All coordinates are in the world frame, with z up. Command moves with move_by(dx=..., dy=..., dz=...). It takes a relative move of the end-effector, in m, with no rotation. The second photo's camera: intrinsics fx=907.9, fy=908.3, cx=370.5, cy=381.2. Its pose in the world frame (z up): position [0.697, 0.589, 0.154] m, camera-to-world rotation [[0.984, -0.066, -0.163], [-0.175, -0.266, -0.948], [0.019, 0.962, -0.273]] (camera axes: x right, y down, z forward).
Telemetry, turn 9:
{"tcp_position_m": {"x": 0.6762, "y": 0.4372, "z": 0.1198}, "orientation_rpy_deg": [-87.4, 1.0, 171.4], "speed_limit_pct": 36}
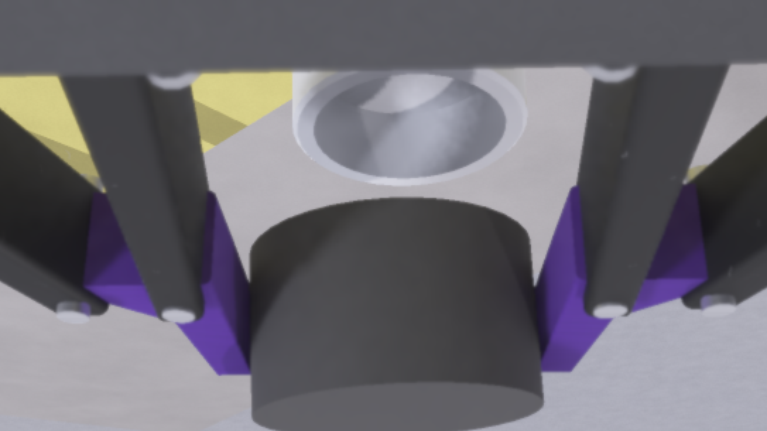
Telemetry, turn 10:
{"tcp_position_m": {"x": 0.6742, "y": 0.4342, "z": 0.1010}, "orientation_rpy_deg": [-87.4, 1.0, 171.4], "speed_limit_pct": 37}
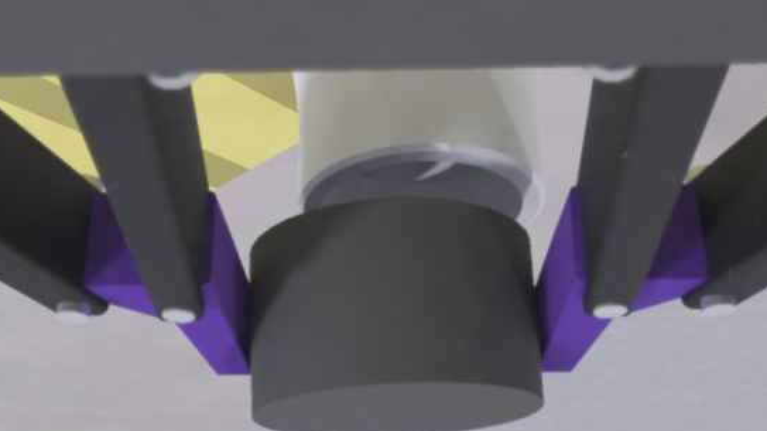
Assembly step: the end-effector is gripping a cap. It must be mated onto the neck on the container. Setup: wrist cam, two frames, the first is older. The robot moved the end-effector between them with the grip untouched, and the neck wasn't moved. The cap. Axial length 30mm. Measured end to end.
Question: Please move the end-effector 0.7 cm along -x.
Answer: move_by(dx=-0.0070, dy=0.0000, dz=0.0000)
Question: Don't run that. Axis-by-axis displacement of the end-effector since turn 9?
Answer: {"x": -0.0020, "y": -0.0030, "z": -0.0188}
